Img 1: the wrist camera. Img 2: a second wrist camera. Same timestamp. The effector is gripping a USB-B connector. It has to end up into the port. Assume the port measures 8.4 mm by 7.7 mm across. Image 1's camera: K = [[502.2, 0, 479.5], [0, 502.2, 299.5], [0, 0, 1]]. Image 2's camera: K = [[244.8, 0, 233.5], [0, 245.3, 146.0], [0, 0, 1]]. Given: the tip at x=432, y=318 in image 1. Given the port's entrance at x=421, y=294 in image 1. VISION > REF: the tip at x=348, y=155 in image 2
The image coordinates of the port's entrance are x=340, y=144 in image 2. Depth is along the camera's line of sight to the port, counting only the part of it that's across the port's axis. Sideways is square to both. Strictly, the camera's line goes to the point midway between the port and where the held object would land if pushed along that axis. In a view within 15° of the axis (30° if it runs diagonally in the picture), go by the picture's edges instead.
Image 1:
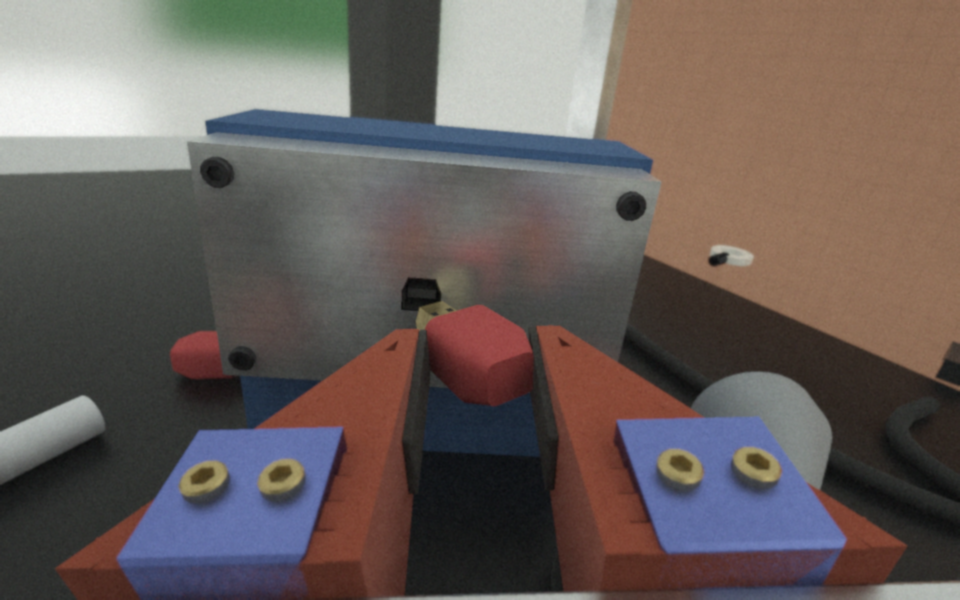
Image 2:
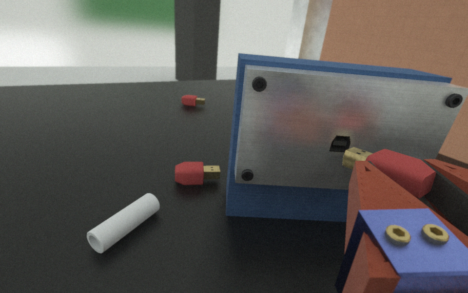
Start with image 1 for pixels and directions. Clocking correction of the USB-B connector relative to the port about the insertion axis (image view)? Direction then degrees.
CW 7.4 deg
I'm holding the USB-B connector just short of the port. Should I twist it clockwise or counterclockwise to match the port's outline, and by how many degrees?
Clockwise, 7.4 degrees.
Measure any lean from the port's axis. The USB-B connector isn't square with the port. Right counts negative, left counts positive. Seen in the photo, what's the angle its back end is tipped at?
-27.9°
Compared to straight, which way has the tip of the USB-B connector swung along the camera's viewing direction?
Away from the camera
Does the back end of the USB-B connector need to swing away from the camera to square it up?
Yes
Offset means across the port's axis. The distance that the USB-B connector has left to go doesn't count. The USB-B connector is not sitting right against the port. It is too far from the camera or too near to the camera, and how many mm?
Too far from the camera, by 3.4 mm.
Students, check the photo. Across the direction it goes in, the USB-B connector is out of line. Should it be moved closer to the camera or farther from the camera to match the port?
Closer
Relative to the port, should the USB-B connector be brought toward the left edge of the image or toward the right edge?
It should be brought toward the left edge.
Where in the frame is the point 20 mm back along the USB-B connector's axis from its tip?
x=477, y=353
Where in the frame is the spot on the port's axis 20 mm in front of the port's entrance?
x=412, y=338
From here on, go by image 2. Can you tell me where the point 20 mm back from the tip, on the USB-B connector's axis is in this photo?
x=393, y=172
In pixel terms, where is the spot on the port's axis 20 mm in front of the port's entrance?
x=361, y=165
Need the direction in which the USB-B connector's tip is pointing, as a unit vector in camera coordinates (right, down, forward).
[-0.51, -0.30, 0.81]
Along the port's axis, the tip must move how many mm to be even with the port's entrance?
4.2 mm
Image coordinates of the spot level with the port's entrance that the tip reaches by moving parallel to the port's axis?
x=344, y=151
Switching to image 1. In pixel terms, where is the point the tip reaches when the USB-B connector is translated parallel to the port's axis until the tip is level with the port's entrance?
x=433, y=310
